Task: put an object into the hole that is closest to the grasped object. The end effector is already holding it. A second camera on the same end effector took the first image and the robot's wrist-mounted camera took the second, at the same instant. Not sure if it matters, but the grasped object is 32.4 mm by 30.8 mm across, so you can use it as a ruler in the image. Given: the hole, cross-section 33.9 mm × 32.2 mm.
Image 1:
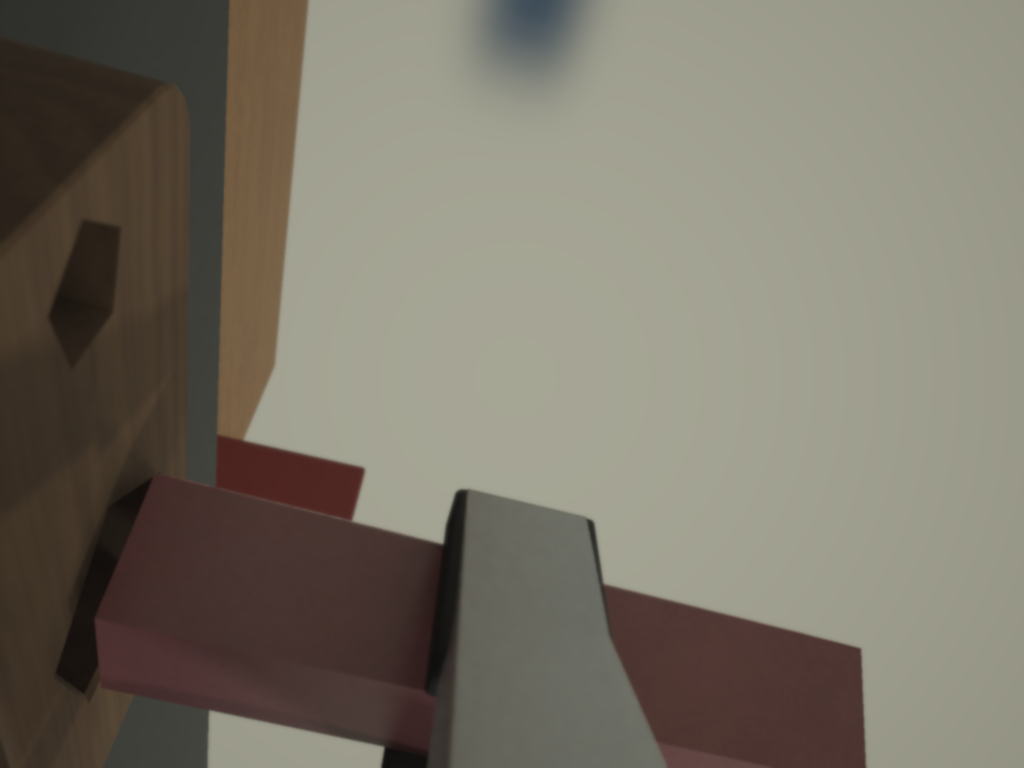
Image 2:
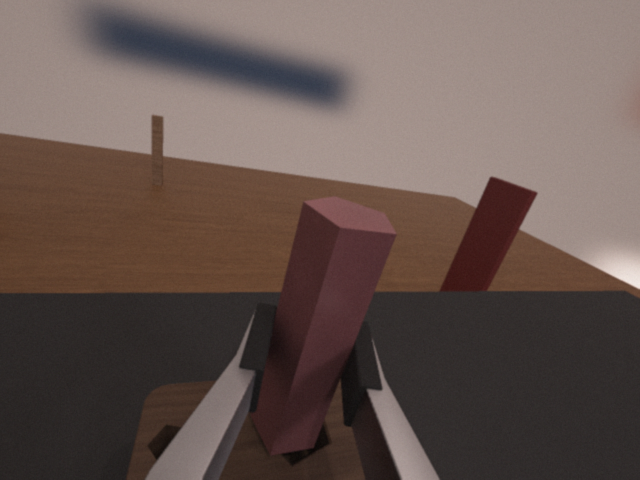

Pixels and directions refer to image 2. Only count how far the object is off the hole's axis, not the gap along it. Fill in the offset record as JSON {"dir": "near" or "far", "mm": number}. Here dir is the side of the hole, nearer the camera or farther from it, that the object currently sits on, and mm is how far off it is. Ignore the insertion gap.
{"dir": "near", "mm": 3}
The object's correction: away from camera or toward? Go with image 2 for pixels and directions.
Away from the camera.
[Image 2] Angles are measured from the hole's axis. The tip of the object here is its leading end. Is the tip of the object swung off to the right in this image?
No.
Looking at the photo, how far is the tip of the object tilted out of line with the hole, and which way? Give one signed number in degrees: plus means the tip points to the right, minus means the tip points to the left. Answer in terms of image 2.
-2°
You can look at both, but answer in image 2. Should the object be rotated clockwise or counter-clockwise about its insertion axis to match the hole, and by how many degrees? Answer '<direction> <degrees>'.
counter-clockwise 16
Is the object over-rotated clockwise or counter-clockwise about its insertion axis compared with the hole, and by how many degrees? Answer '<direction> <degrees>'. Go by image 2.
clockwise 16
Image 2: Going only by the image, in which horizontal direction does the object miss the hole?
Leftward
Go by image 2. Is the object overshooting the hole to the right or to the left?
left
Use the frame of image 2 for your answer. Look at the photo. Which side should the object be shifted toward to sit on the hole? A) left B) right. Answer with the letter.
B
